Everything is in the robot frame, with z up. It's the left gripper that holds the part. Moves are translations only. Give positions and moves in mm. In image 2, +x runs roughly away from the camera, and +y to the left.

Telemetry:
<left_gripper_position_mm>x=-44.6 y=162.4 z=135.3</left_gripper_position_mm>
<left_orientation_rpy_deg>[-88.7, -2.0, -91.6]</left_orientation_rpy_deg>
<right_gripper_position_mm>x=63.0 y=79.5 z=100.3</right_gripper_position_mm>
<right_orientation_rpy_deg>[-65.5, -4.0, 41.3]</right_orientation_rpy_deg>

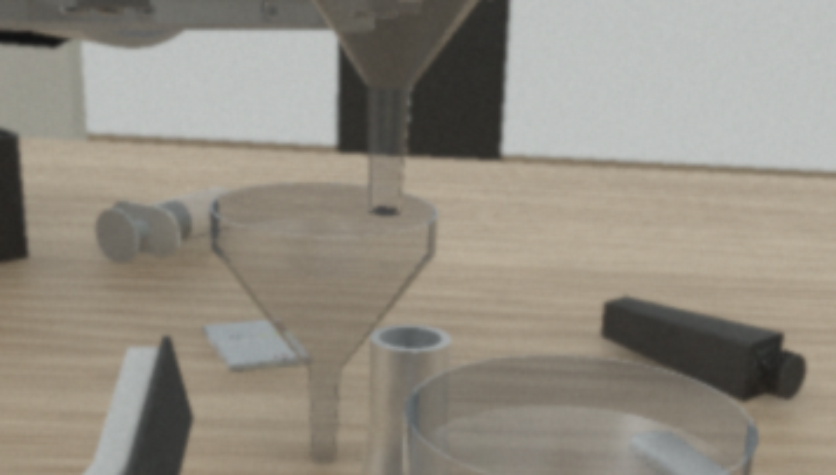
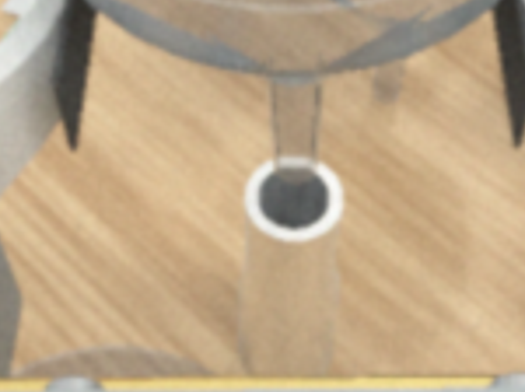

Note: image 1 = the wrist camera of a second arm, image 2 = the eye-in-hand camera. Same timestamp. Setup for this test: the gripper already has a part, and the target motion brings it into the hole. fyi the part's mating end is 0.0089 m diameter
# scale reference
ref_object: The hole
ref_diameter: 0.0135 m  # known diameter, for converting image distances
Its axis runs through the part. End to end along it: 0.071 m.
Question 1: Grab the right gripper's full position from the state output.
x=63.0 y=79.5 z=100.3

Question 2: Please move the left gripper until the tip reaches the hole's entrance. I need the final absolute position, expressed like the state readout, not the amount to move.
x=-34.7 y=161.6 z=110.1

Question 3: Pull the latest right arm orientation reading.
[-65.5, -4.0, 41.3]
